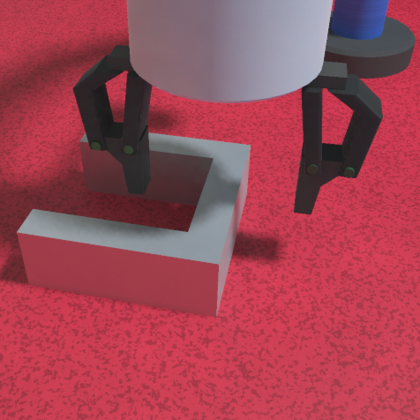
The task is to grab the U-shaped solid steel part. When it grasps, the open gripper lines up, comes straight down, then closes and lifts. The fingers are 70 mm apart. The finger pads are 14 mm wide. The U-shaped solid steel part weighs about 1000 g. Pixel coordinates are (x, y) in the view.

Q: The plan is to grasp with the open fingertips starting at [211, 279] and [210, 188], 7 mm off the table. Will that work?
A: No.
